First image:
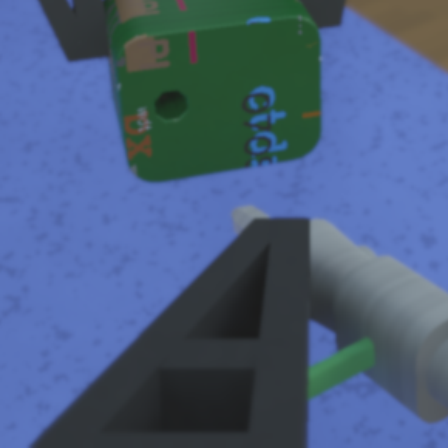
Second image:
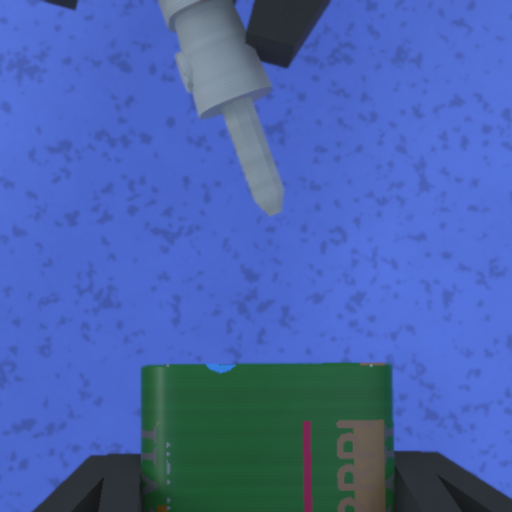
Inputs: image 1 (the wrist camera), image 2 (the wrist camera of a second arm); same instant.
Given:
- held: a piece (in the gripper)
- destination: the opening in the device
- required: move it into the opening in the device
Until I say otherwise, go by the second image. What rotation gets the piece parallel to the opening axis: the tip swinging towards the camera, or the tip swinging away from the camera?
towards

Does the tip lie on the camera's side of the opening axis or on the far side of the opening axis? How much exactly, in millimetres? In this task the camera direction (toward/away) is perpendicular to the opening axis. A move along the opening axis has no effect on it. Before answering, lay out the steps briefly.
The second image: tip at [275, 214], opening at [321, 366]
The first image: tip at [236, 213], opening at [171, 106]
Let g be the gap along the axis, d the offset away from the second image's camera, and s the offset to the right in the second image
s ≈ -4.5 mm
In the second image it looks 16.4 mm out along the axis: 1.0 g - 0.03 d = 16.4
In the first image it looks 12.9 mm out along the axis: 0.51 g + 0.81 d - 0.27 s = 12.9
Solving: g = 16.5 mm, d = 4.0 mm
=> far side, 4.0 mm

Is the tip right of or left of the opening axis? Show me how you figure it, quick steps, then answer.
Tip at [275, 214], opening at [321, 366]
Gap along the axis ≈ 16.5 mm
Pushed straight in, it lands at [277, 368]
Its miss has a component of 44.0 px left
Scale that way ≈ 9.69 px/mm
Offset = 44.0 / 9.69 = 4.5 mm
=> left

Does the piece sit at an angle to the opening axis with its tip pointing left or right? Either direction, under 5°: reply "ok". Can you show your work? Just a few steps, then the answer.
Tip at [275, 214]
20 mm back along its center line: [211, 35]
If it were straight, that would be at [273, 31]
The difference has a component of 60.3 px left
At about 9.35 px/mm, that's 60.3 / 9.35 = 6.4 mm
Its rear end leans asin(6.4 / 20) = 19° that way, so its tip points right
=> right

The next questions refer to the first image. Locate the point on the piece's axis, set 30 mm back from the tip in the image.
[422, 346]

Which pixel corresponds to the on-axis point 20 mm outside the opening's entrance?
[202, 203]

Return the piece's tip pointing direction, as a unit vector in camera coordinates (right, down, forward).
[-0.60, -0.28, 0.75]

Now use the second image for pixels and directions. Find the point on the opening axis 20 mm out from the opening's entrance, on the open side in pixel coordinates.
[318, 171]

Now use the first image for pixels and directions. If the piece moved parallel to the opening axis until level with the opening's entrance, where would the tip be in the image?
[207, 134]

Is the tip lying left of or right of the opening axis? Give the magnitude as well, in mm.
right, 2.9 mm

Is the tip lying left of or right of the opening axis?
right
